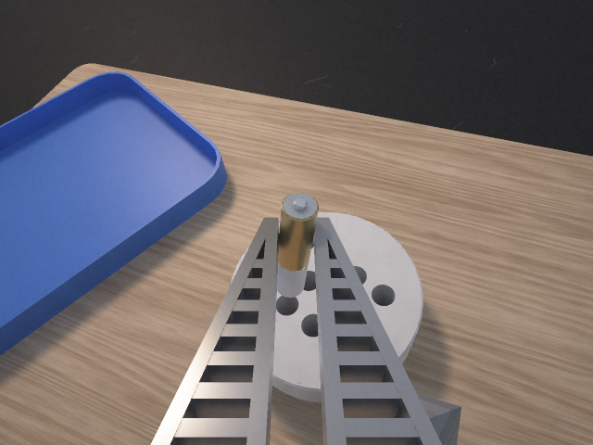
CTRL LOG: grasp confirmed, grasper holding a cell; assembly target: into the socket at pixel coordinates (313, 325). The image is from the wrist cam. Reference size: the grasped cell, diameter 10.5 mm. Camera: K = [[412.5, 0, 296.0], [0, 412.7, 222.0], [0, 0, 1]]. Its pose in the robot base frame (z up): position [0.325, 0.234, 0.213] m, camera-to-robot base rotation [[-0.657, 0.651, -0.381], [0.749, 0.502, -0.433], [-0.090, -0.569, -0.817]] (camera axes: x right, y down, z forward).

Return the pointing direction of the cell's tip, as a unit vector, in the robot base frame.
[0.16, -0.08, -0.98]

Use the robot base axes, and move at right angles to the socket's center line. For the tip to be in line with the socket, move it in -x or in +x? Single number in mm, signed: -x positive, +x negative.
7.5

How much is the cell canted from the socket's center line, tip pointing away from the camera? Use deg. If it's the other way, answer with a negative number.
-2

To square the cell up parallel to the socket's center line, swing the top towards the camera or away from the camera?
towards

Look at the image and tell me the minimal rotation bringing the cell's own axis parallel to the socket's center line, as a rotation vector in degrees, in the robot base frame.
[5, 9, 0]

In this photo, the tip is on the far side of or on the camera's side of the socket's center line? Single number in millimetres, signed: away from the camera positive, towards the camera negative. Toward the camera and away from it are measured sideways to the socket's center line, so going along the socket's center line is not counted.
-4.1

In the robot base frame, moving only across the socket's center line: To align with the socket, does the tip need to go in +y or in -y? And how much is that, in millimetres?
0.8 mm +y

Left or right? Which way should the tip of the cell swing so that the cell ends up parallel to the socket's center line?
right

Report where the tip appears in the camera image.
[289, 285]

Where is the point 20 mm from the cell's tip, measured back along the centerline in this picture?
[293, 253]

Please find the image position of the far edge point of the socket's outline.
[310, 314]

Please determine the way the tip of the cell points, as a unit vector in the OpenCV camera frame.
[-0.08, 0.62, 0.78]

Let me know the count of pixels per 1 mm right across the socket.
2.1

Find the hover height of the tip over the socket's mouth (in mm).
53.7

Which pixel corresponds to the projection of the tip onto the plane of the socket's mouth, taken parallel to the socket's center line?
[301, 336]
